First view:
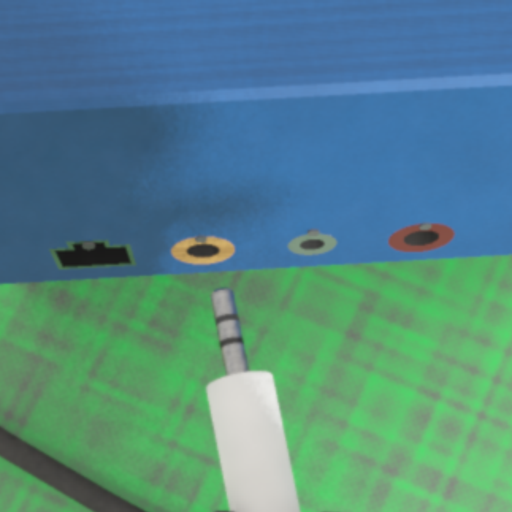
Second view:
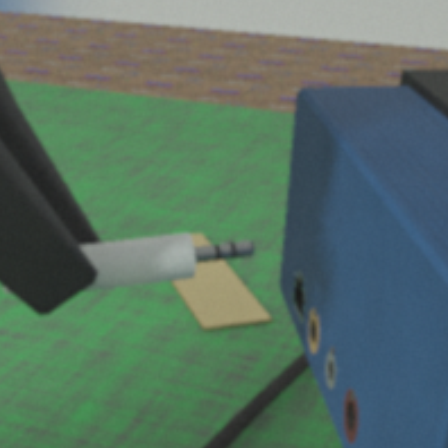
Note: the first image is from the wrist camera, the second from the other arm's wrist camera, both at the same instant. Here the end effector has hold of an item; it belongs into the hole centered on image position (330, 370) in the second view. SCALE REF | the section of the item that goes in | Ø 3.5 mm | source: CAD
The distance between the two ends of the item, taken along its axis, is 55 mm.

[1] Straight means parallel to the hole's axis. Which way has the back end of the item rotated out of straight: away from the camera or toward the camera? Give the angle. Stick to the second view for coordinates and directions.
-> Toward the camera, 6°
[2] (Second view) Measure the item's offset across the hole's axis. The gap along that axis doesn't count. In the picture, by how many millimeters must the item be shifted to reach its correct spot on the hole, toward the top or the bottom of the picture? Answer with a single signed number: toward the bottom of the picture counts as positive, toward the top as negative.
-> +27 mm
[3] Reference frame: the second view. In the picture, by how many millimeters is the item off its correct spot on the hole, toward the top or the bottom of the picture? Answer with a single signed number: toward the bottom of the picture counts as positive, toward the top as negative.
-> -27 mm
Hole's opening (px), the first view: [312, 244]
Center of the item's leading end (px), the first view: [221, 290]
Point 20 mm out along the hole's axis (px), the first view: [320, 355]
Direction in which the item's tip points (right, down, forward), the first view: [-0.20, -0.97, 0.15]
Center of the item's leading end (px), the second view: [252, 248]
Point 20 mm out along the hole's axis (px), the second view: [241, 372]
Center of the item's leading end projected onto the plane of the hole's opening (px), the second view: [327, 246]
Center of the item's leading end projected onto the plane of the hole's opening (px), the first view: [215, 185]
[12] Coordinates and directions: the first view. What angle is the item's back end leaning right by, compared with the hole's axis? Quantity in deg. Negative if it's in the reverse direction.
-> 8
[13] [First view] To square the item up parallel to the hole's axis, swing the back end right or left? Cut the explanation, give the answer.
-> Left
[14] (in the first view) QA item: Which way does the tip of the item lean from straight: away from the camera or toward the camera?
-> The tip leans 3° toward the camera.
